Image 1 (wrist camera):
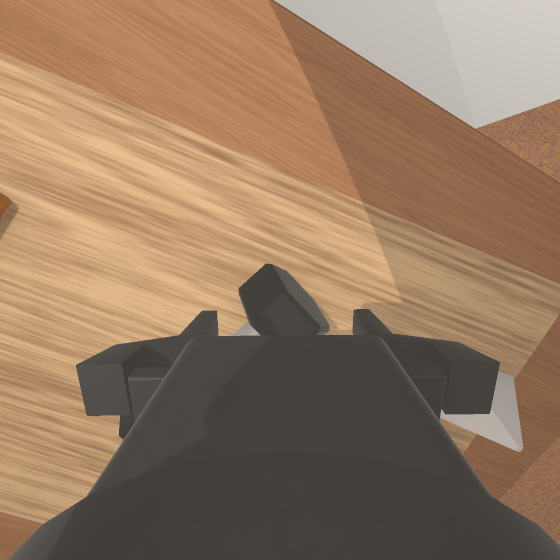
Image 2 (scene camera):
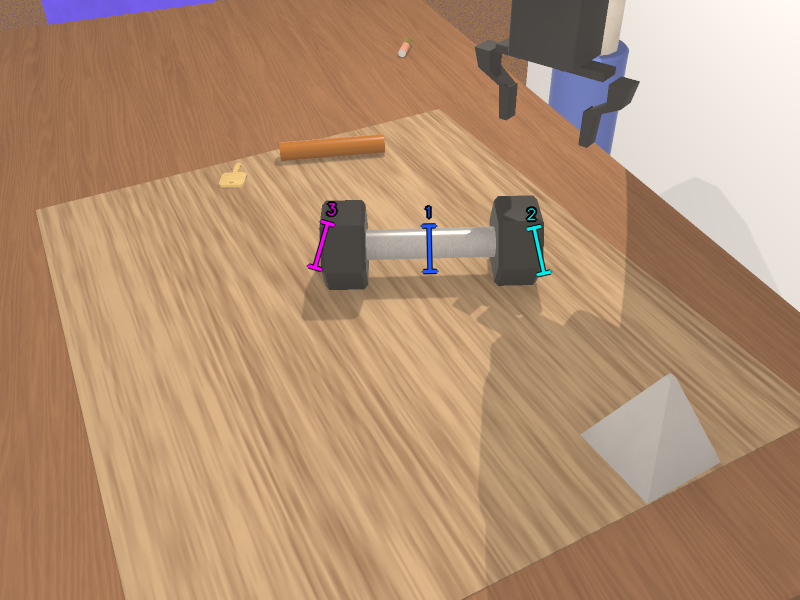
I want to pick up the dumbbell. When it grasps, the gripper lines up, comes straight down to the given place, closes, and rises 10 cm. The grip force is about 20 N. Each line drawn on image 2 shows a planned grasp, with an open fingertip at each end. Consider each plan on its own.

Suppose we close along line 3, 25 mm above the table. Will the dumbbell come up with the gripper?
No.

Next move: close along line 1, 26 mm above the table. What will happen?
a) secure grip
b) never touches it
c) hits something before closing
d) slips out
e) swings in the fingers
a
